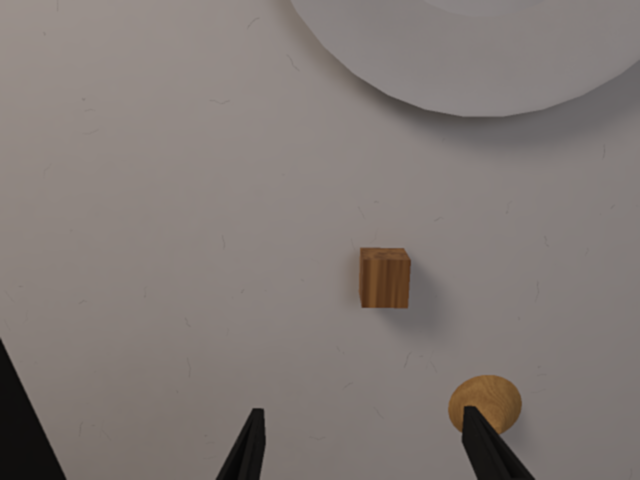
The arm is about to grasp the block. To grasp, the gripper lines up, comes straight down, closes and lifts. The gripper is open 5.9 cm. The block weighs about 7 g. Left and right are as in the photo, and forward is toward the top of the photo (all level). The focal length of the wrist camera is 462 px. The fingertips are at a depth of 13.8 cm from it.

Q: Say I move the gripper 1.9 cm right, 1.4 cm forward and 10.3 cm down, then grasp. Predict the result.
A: It's held firmly, and lifts cleanly.

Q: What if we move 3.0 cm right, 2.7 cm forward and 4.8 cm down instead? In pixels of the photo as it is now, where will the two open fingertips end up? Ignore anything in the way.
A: [357, 283] and [511, 281]

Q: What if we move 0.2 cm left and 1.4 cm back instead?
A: [258, 465] and [450, 463]
